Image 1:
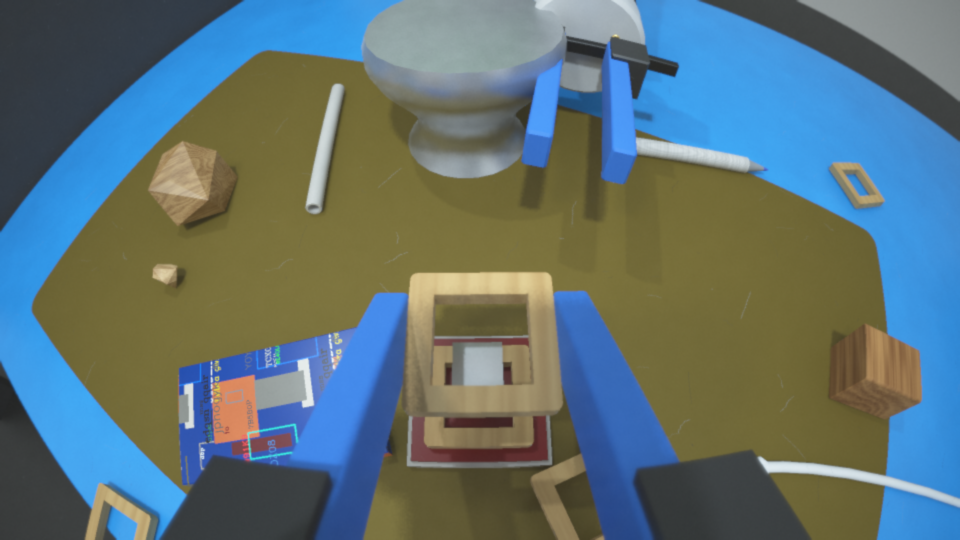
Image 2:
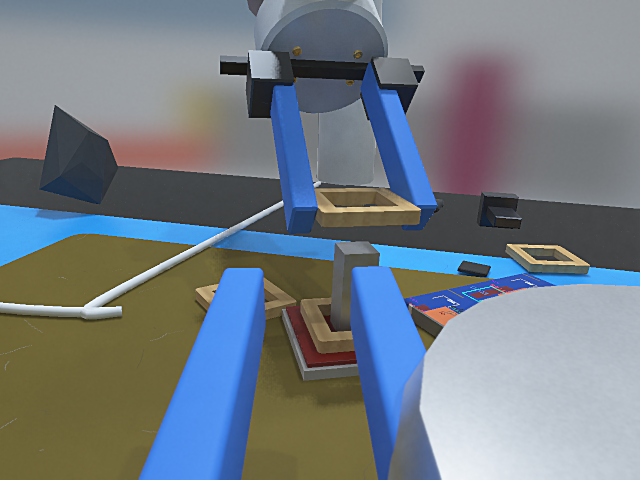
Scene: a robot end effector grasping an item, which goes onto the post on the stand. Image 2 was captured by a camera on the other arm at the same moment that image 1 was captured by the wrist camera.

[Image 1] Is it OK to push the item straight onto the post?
Yes. It's lined up and straight, so slide it straight on.

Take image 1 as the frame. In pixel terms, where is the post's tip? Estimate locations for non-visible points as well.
[477, 365]

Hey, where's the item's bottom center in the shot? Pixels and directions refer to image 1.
[481, 346]

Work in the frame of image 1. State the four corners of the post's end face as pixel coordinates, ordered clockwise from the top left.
[452, 342], [502, 342], [503, 389], [451, 389]

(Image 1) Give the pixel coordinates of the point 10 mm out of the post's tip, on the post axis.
[477, 355]

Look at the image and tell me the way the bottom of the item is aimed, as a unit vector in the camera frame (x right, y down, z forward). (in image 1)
[0.00, 0.53, 0.85]

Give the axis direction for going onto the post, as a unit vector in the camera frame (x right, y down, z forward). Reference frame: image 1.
[0.01, 0.53, 0.85]

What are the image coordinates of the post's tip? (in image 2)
[356, 247]

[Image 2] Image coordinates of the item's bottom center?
[356, 212]

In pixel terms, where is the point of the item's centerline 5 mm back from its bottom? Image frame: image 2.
[357, 201]

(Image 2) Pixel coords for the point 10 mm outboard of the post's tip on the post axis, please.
[358, 227]

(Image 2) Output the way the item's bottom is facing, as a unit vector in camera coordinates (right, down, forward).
[-0.03, 0.94, 0.33]

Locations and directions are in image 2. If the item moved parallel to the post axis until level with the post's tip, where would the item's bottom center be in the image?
[354, 247]

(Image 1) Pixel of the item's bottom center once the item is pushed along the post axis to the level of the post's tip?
[481, 365]
